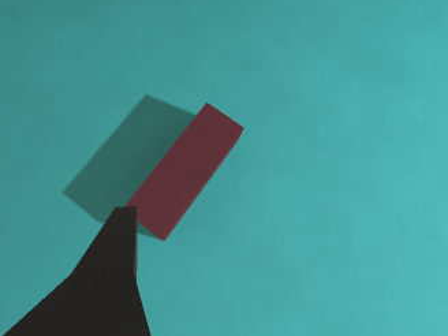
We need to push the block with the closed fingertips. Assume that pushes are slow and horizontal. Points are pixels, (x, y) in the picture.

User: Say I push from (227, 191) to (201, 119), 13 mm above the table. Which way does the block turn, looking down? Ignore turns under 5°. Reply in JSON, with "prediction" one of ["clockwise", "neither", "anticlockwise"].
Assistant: {"prediction": "anticlockwise"}
